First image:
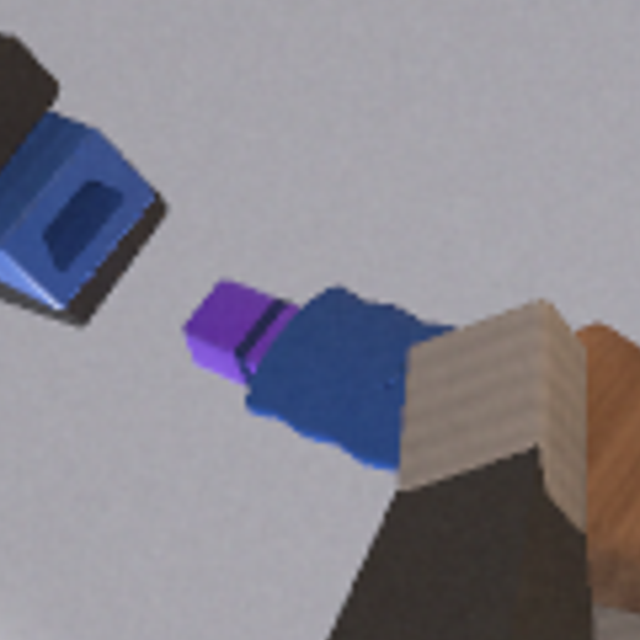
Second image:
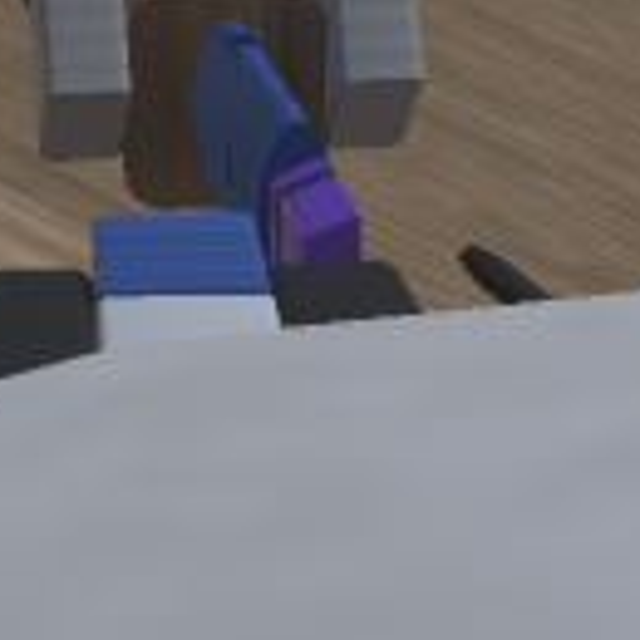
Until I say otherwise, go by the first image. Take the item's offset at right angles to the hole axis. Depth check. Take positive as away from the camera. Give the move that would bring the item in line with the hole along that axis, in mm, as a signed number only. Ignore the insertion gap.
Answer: -9.9
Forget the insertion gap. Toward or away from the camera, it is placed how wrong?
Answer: Too far away from the camera
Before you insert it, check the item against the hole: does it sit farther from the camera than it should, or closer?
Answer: Farther
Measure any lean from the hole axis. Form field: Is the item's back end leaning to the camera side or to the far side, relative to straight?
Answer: The back end leans 4° to the camera side.
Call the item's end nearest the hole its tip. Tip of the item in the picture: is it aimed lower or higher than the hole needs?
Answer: lower
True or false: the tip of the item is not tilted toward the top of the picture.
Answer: True
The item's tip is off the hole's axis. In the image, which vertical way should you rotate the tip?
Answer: Up
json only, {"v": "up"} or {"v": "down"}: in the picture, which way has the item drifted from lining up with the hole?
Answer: {"v": "down"}
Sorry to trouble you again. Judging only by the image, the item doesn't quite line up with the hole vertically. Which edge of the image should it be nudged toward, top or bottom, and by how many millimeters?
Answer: Top, 2.7 mm
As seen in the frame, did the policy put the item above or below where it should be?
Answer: Below
